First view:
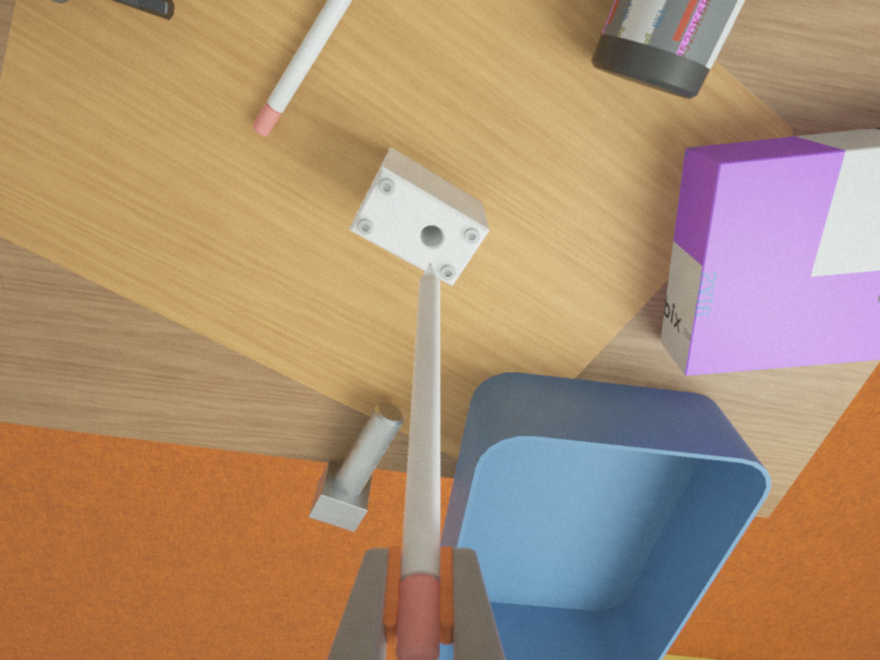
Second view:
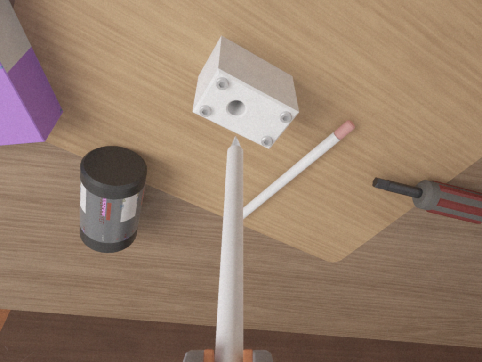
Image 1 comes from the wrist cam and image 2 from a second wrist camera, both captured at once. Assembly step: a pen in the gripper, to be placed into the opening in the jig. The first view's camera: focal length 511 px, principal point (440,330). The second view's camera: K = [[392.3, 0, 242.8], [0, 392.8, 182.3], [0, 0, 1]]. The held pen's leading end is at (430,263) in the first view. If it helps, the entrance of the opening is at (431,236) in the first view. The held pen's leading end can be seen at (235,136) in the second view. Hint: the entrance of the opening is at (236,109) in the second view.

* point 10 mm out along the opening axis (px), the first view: (430,245)
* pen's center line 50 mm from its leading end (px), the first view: (427,344)
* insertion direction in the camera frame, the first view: [0.00, -0.50, 0.87]
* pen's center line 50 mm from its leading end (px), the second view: (233,200)
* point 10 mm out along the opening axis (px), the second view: (236,119)
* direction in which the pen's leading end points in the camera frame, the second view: [0.00, -0.59, 0.81]
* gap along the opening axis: 27 mm
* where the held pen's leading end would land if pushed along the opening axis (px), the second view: (236,107)
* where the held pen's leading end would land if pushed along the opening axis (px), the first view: (431,239)
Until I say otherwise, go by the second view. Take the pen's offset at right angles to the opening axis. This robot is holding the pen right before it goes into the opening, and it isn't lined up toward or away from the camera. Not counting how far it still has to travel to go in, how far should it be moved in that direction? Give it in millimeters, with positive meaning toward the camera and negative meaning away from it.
-1 mm
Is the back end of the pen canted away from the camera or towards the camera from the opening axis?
towards
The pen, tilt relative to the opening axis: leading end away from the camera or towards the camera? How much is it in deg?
away, 7°
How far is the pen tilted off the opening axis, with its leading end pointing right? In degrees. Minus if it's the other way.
0
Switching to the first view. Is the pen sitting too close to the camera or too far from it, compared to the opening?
Too far
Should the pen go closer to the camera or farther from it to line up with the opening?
Closer
